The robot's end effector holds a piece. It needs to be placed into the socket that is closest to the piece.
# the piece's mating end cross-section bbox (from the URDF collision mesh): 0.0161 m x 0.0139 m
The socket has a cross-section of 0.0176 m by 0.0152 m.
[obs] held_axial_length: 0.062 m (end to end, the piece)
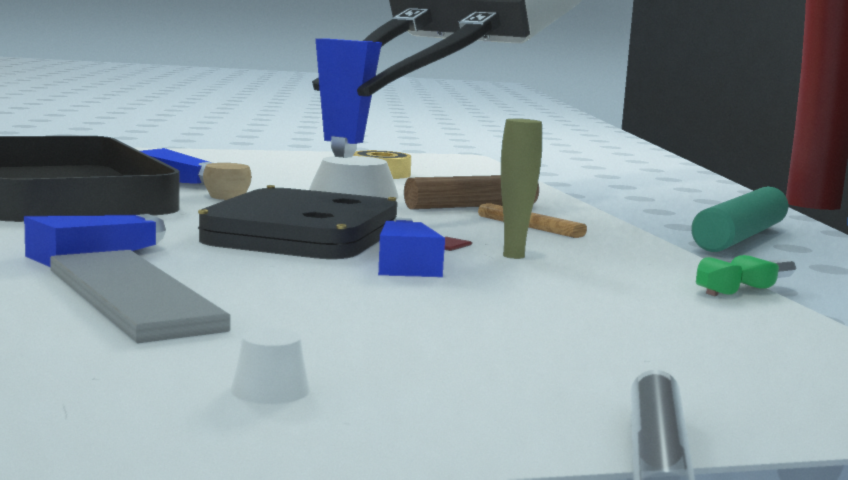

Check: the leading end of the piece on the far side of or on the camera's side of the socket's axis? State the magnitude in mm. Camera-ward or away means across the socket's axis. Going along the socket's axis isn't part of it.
Hard to tell from this view: probably between 19.0 mm to the camera's side and 5.0 mm to the camera's side. I'd look again from closer, or from another side.
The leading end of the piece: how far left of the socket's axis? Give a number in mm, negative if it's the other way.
3.1
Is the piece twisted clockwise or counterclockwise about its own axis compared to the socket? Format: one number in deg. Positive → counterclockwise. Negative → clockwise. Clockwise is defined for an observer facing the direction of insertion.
-6
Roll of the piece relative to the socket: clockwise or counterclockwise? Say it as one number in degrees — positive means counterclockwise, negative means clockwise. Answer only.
-6
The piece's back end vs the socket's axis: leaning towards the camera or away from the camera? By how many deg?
1° away
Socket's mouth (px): (346, 201)
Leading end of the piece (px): (342, 156)
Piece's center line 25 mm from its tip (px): (345, 110)
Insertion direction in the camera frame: [-0.05, 0.98, 0.21]
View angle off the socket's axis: 80°
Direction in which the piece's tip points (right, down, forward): [-0.06, 0.98, 0.19]
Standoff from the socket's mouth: 26.0 mm
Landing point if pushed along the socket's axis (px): (341, 203)
